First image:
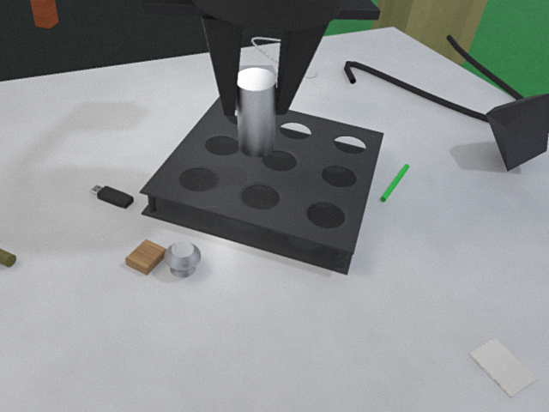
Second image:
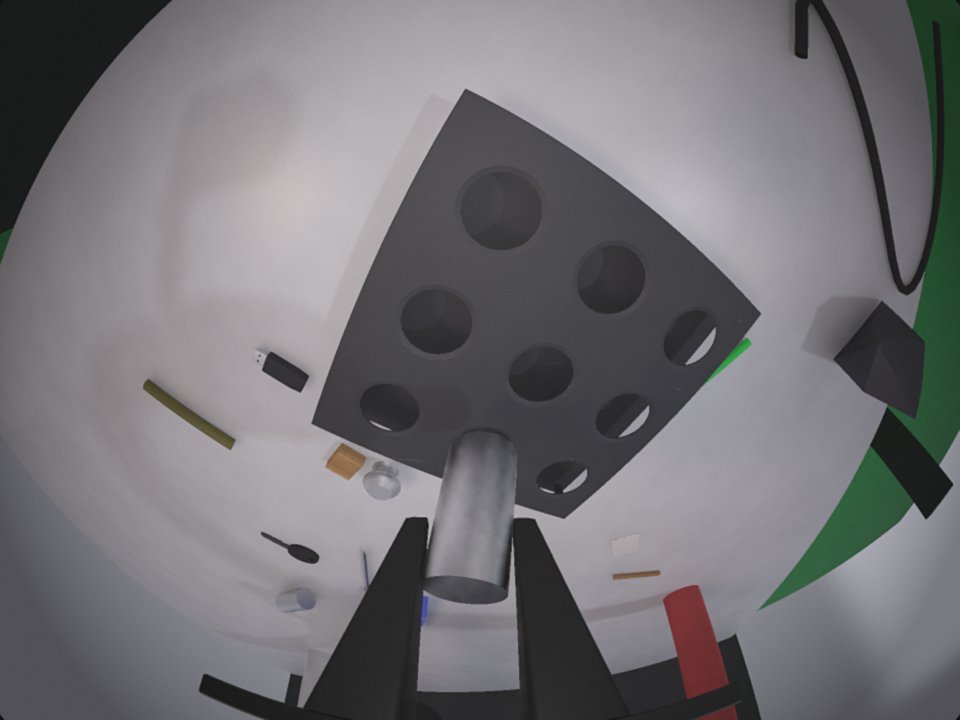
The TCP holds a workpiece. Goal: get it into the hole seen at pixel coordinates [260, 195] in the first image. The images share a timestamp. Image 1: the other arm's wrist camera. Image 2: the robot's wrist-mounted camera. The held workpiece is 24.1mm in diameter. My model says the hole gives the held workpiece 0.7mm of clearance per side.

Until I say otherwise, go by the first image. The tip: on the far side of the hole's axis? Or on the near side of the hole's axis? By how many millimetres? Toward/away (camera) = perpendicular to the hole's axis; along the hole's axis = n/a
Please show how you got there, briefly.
The first image: tip at x=256, y=145, hole at x=260, y=195
The second image: tip at x=483, y=454, hole at x=483, y=449
Let g be the gap along the axis, d the offset away from the first image's camera, and s the offset to the right in the first image
s ≈ -6.2 mm
In the first image it looks 32.9 mm out along the axis: 0.77 g + 0.64 d + 0.01 s = 32.9
In the second image it looks 1.8 mm out along the axis: 0.71 g - 0.68 d + 0.19 s = 1.8
Solving: g = 24.9 mm, d = 21.6 mm
Answer: far side, 21.6 mm
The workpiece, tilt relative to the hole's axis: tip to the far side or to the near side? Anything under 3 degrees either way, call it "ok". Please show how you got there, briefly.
If it were straight, the workpiece would be seen about 56° from end-on
It's seen about 50° from end-on
Its tail end leans 56 - 50 = 6° to the near side, so its tip points to the far side
Answer: far side
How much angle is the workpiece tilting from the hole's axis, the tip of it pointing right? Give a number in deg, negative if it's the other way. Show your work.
Tip at x=256, y=145
50 mm back along its center line: x=256, y=79
If it were straight, that would be at x=263, y=76
The difference has a component of 7.1 px left
At about 1.68 px/mm, that's 7.1 / 1.68 = 4.2 mm
Its tail end leans asin(4.2 / 50) = 5° that way, so its tip points right
Answer: 5
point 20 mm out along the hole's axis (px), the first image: x=263, y=171
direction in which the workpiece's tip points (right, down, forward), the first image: [-0.02, 0.69, 0.72]
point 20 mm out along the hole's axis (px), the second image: x=483, y=484
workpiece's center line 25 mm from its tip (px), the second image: x=474, y=515
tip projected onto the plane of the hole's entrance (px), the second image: x=482, y=410
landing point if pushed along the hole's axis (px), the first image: x=253, y=175
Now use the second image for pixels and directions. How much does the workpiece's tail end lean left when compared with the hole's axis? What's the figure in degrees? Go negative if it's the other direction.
6
